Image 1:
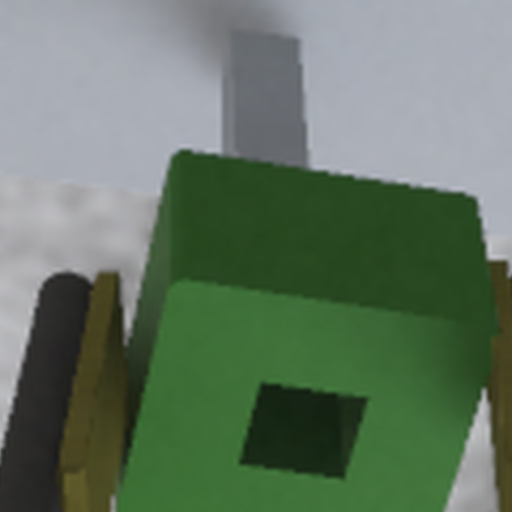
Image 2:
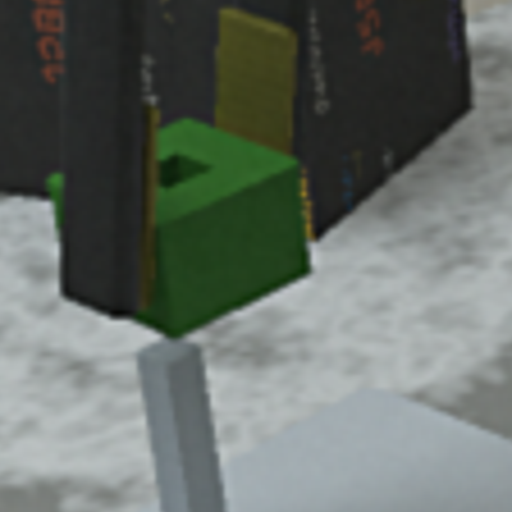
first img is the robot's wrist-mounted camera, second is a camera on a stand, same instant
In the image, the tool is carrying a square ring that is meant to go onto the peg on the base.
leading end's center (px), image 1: (294, 293)
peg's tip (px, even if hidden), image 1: (270, 271)
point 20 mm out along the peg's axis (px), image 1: (276, 407)
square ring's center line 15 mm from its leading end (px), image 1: (301, 403)
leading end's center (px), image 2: (189, 282)
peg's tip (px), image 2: (168, 349)
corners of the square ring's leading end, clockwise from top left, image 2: (63, 291), (203, 226), (316, 274), (174, 343)
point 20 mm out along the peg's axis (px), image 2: (150, 233)
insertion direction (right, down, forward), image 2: [0.10, 0.87, 0.49]
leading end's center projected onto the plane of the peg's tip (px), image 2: (202, 365)
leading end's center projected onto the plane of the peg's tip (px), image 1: (289, 201)
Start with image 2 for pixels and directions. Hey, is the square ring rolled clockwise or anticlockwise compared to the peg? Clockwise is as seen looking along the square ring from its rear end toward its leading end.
clockwise
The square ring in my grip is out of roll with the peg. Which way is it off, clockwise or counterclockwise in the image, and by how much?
Clockwise, by 2.2°.
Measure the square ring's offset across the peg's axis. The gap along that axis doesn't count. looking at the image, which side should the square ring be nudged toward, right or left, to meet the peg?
left
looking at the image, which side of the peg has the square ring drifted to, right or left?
right
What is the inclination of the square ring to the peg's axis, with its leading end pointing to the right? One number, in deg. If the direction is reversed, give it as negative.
0.0
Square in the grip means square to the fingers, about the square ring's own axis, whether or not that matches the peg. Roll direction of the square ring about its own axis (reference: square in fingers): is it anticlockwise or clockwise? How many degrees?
clockwise, 14.8 degrees
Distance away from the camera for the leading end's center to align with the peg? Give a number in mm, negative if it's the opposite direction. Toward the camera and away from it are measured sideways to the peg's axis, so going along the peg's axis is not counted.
+7.0
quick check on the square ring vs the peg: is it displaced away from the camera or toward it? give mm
toward the camera, 7.0 mm
